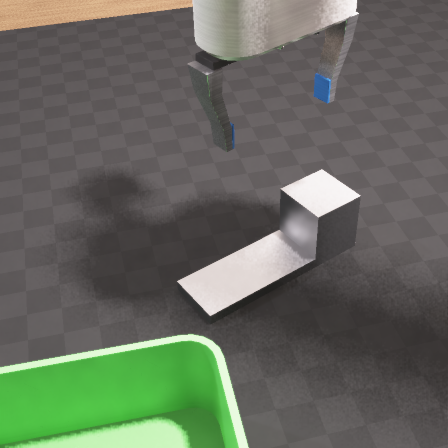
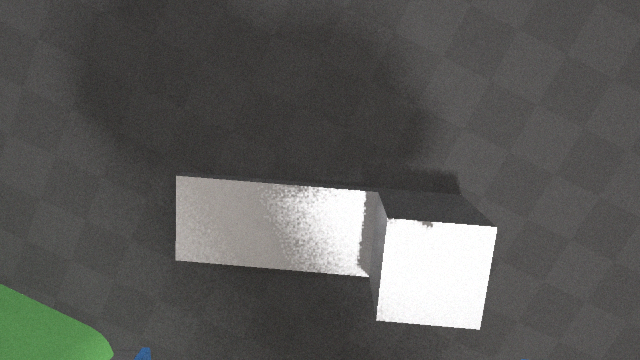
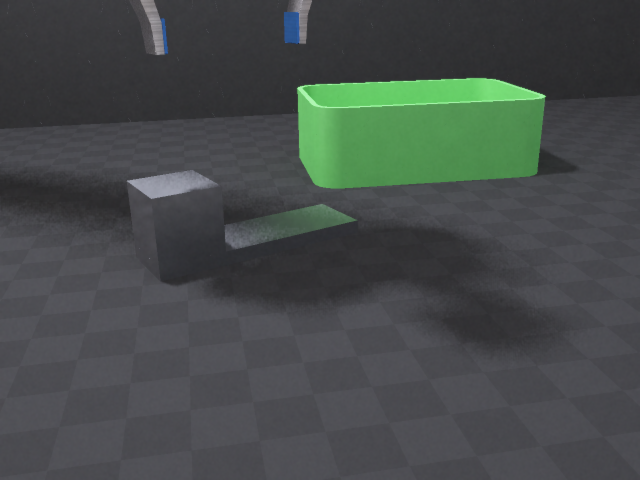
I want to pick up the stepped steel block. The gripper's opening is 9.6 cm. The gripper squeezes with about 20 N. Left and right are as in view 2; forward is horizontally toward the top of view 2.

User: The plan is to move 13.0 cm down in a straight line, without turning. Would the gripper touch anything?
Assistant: Yes.
